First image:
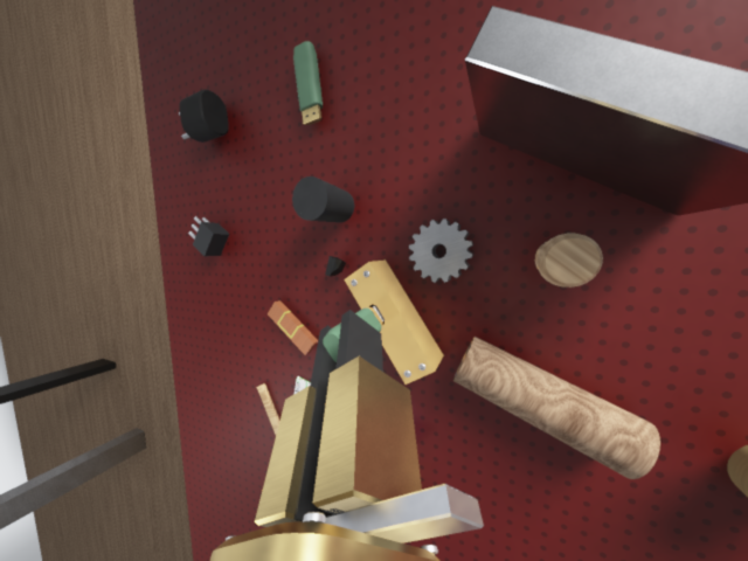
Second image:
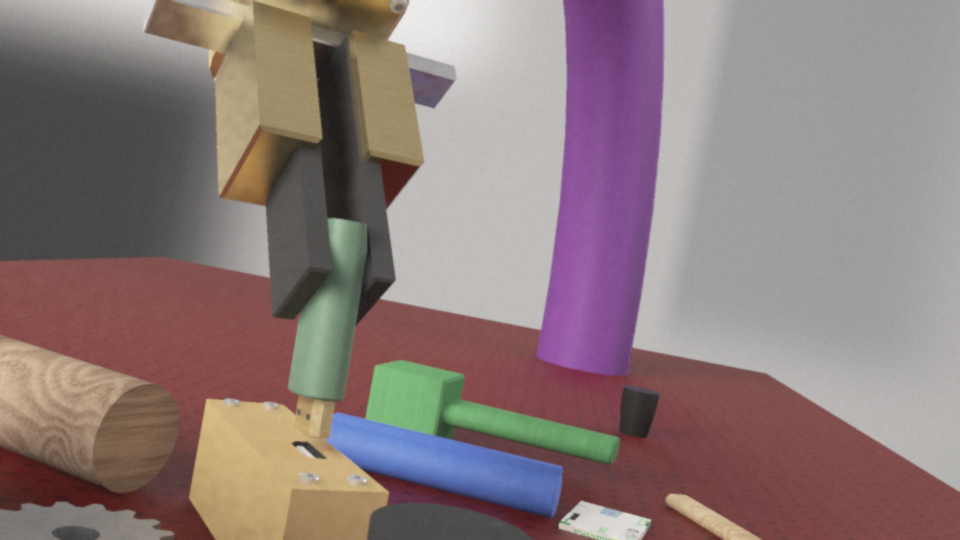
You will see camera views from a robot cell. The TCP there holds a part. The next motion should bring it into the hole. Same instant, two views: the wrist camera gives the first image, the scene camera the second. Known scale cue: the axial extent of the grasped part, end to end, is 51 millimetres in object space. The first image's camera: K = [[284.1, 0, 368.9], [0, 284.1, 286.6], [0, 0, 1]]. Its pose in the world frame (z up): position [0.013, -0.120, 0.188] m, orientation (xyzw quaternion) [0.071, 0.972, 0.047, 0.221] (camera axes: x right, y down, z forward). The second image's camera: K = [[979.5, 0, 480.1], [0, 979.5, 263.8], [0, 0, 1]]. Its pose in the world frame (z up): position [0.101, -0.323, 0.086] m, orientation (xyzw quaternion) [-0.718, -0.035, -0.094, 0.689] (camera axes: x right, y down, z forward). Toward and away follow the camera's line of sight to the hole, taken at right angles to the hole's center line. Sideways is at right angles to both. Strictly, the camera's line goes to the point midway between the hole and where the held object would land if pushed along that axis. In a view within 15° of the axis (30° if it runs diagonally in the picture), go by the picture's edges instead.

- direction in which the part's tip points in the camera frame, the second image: [-0.15, 0.99, -0.04]
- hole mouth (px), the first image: [377, 314]
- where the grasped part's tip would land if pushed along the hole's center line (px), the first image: [378, 315]
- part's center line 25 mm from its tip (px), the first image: [358, 330]
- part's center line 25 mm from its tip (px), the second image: [325, 328]
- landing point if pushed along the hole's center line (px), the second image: [306, 448]
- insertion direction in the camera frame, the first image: [0.42, -0.12, 0.90]

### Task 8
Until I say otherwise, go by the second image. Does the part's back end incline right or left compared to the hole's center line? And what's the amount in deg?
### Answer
1 degree left
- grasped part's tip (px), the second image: [309, 433]
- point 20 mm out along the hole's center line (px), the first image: [363, 321]

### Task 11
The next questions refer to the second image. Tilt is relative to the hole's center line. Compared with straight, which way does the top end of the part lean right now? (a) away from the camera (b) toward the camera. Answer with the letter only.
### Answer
a

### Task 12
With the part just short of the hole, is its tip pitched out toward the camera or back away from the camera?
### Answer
Out toward the camera
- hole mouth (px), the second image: [307, 449]
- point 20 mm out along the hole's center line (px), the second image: [322, 366]
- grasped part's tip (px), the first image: [375, 316]
